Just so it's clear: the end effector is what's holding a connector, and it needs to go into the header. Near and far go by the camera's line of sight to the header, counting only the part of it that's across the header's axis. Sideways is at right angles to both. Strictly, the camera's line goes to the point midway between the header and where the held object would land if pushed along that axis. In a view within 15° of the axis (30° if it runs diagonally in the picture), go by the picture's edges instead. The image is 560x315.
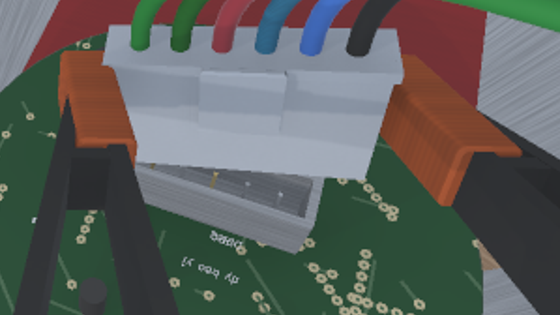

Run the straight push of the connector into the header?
No. Swing the connector's rear end 8 degrees right and 4 degrees to the near side, pivoting on its leading end. Turn it 12 degrees clockwise, as seen from its rear end. Move the connector 4.5 mm left and 4.6 mm to the far side. Then guide it straight in.
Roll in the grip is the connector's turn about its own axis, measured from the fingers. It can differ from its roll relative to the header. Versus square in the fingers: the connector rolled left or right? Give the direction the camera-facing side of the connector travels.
Left
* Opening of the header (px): x=201, y=164
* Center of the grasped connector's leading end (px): x=233, y=151
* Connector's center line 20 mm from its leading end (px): x=241, y=70
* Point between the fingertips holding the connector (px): x=231, y=77
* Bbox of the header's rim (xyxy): [96, 117, 313, 218]
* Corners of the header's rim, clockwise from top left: x=111, y=117, x=313, y=179, x=304, y=218, x=96, y=151
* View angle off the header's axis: 32 degrees
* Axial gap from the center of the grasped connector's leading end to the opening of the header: 14.7 mm
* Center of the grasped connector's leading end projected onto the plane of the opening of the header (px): x=219, y=192
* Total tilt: 9 degrees
